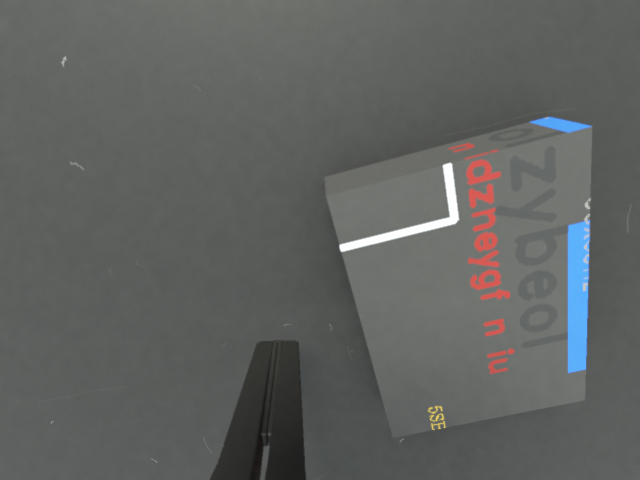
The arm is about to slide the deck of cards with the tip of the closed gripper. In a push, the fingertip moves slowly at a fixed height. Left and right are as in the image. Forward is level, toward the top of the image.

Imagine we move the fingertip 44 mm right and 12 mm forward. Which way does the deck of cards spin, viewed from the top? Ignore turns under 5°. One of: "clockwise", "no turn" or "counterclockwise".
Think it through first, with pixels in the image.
The push goes from (278, 345) to (436, 309).
In the image, it goes mostly right.
The center of mass is at (462, 295). Projected to the push's height, it's at (466, 301).
The push's line passes through the center of mass.
Pushing right, through the center of mass, slides it with almost no turn.
Answer: no turn

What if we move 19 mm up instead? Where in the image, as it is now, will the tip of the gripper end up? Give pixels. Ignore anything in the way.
(271, 395)

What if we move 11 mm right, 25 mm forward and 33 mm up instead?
(319, 355)
